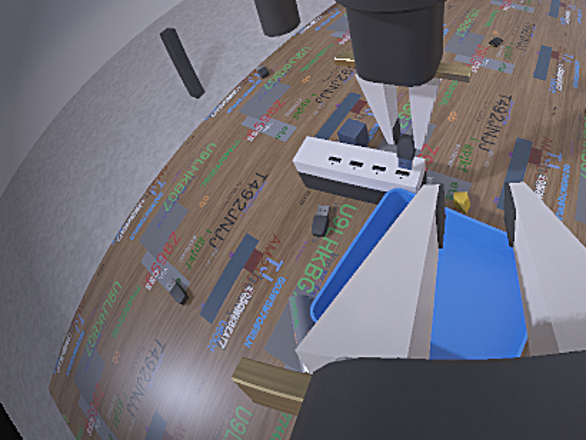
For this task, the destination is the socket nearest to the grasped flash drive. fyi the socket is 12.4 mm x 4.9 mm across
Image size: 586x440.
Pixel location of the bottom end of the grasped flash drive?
(405, 167)

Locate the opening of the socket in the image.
(402, 173)

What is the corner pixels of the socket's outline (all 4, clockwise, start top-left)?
(396, 169), (410, 172), (408, 176), (394, 174)

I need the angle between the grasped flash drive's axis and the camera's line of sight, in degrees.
50°

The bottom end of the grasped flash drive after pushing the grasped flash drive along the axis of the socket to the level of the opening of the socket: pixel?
(406, 174)

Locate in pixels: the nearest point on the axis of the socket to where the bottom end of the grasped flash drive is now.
(401, 166)

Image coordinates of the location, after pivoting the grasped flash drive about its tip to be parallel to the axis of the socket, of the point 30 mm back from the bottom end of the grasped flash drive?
(402, 144)

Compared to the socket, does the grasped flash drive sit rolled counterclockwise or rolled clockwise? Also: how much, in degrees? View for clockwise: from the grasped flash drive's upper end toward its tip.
Unclear from this view: somewhere between 22° clockwise and 8° counterclockwise. A closer look or another angle would help.

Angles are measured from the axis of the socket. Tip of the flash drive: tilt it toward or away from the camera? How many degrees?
Away, 13°

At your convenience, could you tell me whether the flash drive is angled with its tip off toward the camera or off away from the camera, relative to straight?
Toward

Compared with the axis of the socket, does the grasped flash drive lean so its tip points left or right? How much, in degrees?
left, 8°

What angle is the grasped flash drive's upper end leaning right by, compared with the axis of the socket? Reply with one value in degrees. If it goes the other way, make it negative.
8

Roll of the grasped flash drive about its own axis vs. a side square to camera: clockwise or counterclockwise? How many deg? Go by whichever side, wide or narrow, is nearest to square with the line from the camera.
Unclear from this view: somewhere between 22° clockwise and 8° counterclockwise. I'd look again from closer, or from another side.
